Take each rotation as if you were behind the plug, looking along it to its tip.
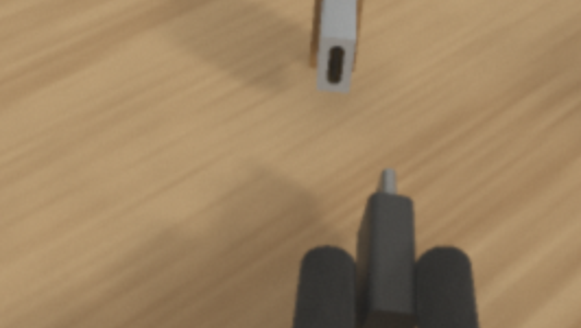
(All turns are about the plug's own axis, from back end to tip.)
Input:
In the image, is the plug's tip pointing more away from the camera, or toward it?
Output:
away

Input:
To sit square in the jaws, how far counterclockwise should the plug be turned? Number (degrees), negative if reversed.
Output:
13
